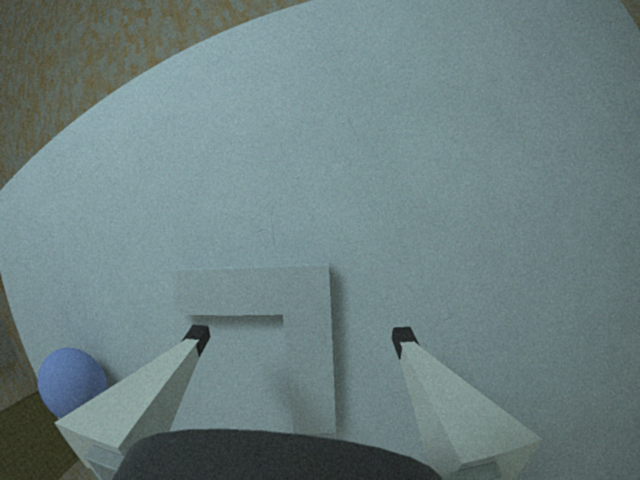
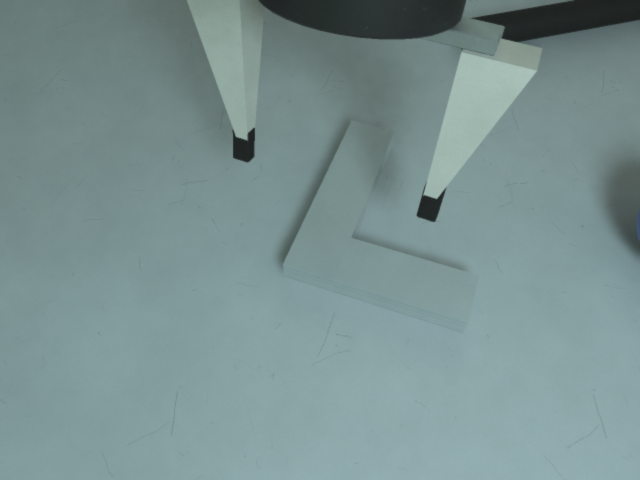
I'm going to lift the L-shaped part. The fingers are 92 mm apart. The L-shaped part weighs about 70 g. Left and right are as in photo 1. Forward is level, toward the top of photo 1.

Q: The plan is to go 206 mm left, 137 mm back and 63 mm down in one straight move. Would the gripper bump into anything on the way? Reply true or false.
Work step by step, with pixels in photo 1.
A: Path of the gripper's tip: [299, 335] to [103, 424]
Height above the table: 53 mm to -9 mm
After 126 mm, a finger hits the ball at [98, 393].
Answer: true
